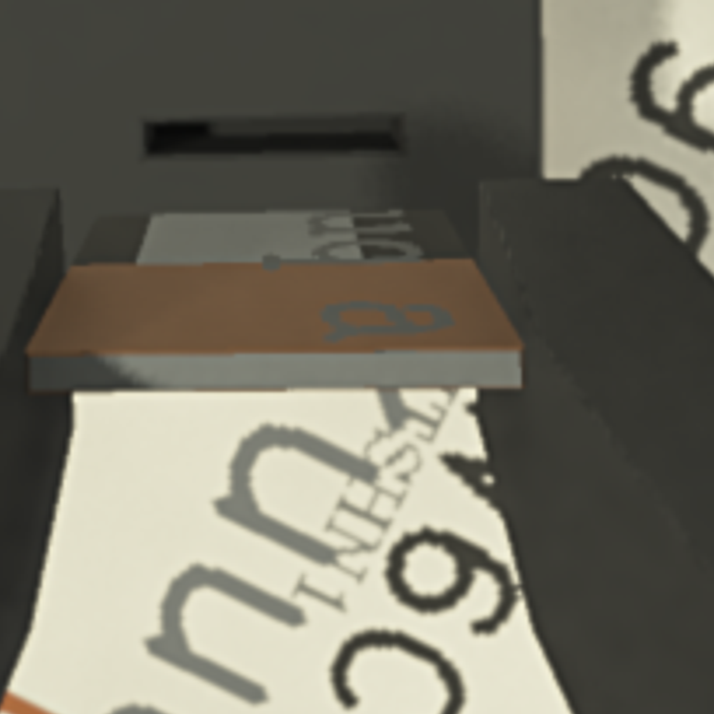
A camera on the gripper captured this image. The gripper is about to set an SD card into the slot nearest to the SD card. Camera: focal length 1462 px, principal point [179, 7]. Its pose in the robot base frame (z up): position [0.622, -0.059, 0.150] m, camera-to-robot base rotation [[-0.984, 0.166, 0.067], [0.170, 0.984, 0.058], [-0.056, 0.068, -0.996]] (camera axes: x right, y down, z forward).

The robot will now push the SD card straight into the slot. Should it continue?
Yes. It's lined up and straight, so guide it straight in.
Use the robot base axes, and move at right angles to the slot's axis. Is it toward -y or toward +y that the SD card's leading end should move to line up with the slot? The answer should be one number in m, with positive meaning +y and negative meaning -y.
0.0003
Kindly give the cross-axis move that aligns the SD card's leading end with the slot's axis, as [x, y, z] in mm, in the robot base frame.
[-0.4, 0.3, 0.0]
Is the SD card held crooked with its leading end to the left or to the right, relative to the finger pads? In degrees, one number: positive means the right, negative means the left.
0
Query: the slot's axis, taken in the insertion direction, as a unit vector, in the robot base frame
[0.00, 0.00, -1.00]
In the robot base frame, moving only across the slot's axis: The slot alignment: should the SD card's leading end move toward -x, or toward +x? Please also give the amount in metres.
0.0004 m -x
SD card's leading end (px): [269, 226]
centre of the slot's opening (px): [271, 137]
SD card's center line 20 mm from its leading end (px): [271, 303]
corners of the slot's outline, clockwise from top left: [143, 122], [400, 117], [401, 151], [144, 156]
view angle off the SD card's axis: 12°
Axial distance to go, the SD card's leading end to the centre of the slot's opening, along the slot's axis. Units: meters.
Hard to tell when looking along the axis: about 0.0330 to 0.0480 m. A look from the side would help.
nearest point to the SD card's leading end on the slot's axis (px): [276, 229]
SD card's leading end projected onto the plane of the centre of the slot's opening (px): [266, 135]
